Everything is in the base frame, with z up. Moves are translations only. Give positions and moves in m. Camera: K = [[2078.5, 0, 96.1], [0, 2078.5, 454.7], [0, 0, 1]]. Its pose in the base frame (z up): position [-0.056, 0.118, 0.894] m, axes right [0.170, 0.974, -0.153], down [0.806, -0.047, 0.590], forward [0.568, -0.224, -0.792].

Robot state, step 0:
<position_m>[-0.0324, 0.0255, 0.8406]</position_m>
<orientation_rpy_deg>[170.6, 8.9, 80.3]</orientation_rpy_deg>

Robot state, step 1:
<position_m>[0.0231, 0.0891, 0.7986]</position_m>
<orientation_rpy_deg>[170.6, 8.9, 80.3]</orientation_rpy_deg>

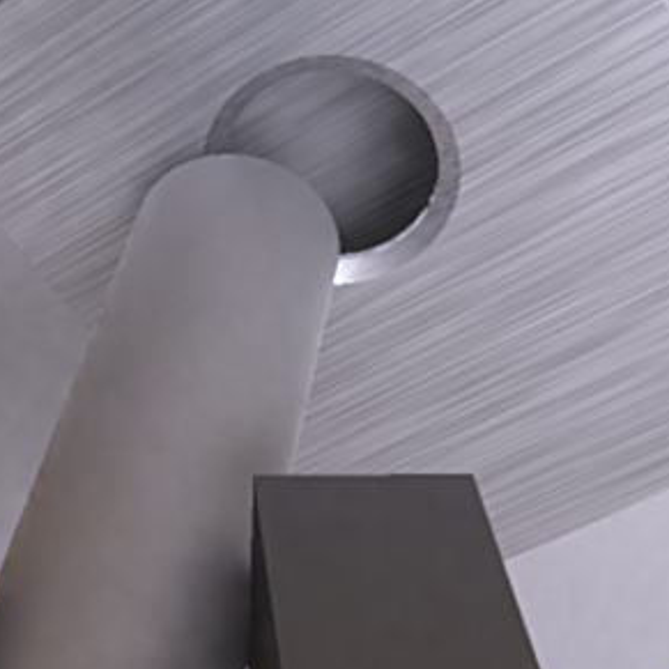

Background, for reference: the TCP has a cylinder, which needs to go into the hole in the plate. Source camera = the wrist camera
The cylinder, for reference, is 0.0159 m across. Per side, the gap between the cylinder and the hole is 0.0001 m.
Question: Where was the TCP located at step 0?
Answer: [-0.0324, 0.0255, 0.8406]
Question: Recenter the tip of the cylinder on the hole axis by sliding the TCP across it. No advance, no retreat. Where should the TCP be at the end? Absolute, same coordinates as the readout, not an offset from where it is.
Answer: [0.0182, 0.0967, 0.7986]
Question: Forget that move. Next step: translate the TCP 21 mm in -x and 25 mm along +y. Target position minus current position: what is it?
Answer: [-0.0210, 0.0250, 0.0000]
